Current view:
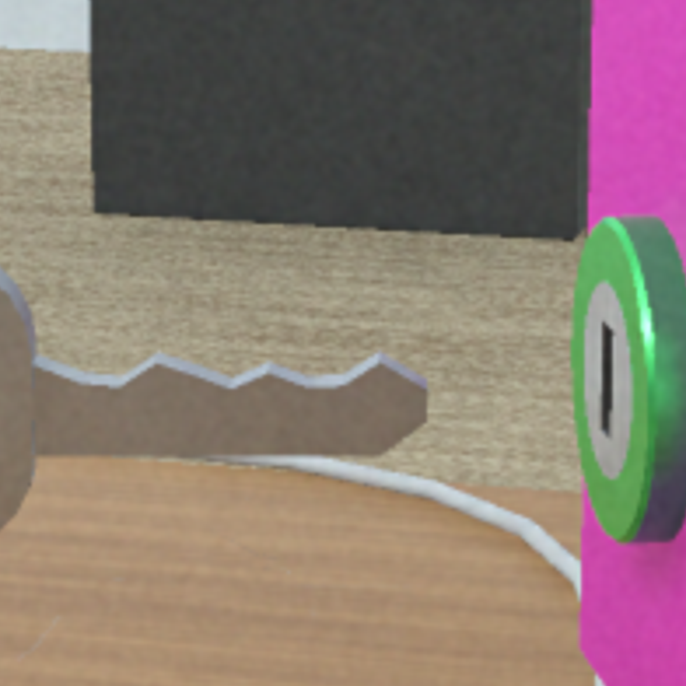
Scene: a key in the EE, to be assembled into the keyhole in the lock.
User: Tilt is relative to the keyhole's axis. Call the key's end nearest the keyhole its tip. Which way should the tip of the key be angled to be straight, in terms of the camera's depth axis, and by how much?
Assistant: Away from the camera, 9°

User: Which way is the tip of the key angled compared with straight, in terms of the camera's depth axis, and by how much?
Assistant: Toward the camera, 9°

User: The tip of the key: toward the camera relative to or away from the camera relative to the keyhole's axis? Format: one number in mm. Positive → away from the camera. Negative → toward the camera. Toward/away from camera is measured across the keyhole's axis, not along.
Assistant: -3.5

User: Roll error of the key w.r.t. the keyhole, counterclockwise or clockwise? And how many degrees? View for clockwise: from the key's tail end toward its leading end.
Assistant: Clockwise, 2°

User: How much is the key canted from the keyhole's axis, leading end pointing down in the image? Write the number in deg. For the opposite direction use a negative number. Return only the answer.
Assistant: 3

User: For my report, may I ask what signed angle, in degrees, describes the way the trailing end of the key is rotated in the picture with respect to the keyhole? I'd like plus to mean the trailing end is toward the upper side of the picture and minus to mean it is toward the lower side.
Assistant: +3°

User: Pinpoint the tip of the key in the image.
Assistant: (427, 400)

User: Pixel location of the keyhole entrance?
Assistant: (607, 380)

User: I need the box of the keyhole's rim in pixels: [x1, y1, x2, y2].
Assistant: [601, 320, 614, 441]

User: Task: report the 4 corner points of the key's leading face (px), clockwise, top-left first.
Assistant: (427, 379), (427, 390), (427, 421), (426, 410)

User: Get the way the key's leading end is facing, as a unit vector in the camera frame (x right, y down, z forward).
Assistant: [1.00, 0.00, 0.03]

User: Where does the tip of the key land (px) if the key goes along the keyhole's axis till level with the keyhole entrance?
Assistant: (621, 391)

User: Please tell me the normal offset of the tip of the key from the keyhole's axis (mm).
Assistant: 3.6 mm
